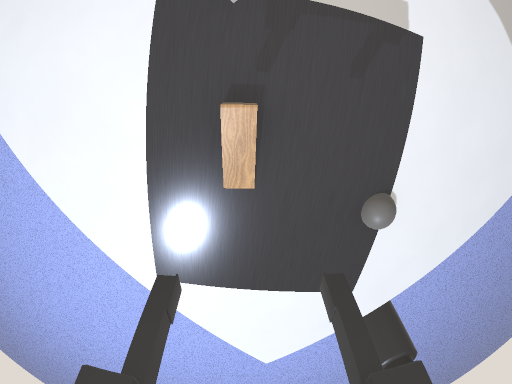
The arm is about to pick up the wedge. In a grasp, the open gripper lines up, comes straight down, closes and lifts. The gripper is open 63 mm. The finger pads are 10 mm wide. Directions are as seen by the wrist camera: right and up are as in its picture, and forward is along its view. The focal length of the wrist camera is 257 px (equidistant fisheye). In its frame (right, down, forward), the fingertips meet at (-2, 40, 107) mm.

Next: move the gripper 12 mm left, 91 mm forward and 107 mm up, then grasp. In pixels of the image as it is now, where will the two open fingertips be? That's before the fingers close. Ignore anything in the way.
(199, 109) and (277, 108)

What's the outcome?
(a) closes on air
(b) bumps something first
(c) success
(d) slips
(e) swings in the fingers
c

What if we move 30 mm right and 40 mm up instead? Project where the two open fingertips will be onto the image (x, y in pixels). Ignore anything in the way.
(247, 192) and (385, 191)

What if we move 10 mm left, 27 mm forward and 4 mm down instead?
(176, 272) and (290, 272)

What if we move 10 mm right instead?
(201, 283) and (342, 279)

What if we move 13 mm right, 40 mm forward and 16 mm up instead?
(219, 232) and (326, 231)
